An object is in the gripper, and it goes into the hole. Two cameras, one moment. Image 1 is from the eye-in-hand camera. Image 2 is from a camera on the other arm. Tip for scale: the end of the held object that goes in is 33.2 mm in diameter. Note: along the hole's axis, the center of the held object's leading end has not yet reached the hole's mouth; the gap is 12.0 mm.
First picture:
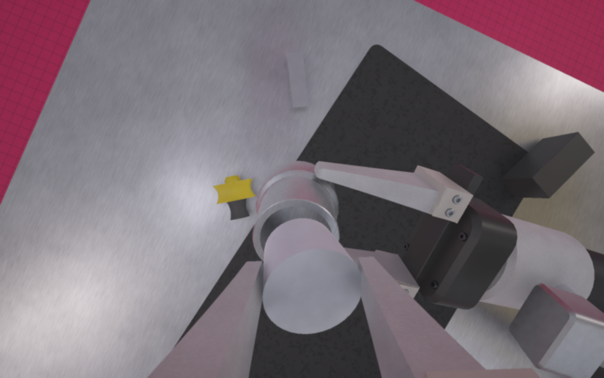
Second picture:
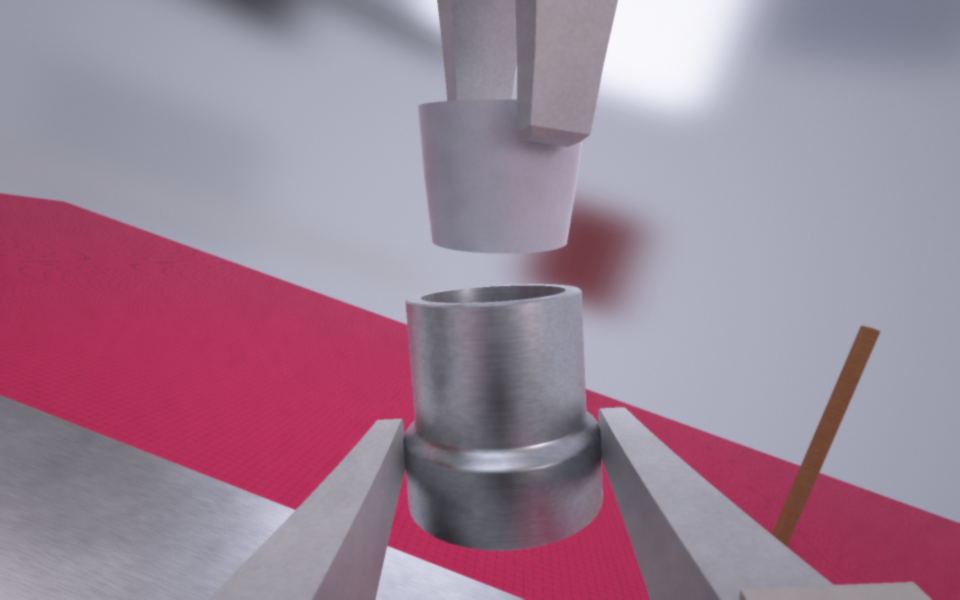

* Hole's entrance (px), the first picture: (296, 239)
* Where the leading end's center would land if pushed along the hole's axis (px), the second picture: (502, 293)
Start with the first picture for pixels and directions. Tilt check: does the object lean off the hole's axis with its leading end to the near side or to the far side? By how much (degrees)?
Far side, 1.2°
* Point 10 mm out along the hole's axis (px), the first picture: (295, 251)
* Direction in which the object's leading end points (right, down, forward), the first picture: [-0.18, -0.35, 0.92]
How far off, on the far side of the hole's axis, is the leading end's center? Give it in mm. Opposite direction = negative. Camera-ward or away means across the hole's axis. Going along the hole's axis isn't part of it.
-2
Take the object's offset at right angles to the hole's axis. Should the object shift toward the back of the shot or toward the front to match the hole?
Toward the back
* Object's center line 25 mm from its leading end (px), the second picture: (501, 124)
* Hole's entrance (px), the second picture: (492, 293)
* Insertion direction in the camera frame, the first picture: [0.00, -0.37, 0.93]
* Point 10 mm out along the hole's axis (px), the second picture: (490, 249)
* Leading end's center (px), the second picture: (499, 240)
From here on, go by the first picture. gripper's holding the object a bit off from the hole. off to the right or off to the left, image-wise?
to the right
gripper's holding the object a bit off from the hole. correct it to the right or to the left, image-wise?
to the left
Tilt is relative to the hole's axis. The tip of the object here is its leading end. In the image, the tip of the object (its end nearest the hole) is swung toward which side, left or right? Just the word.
left
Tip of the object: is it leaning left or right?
Left.
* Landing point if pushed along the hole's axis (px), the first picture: (300, 236)
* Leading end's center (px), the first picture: (299, 250)
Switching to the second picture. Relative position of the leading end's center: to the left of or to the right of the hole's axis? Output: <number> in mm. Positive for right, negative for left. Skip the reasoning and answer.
2
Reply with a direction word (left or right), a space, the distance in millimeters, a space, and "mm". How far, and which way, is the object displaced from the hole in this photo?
right 2 mm
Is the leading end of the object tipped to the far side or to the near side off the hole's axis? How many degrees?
Far side, 9.6°
